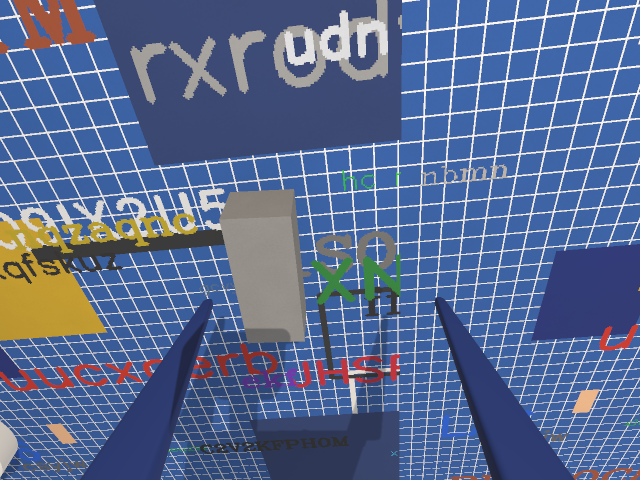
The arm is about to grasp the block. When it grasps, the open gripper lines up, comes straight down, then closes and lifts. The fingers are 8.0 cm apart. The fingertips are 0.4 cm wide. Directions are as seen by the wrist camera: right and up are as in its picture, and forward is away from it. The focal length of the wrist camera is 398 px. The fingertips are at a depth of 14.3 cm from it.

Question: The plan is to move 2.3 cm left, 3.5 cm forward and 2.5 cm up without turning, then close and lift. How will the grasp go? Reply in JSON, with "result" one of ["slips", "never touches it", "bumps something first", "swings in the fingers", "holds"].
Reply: {"result": "holds"}
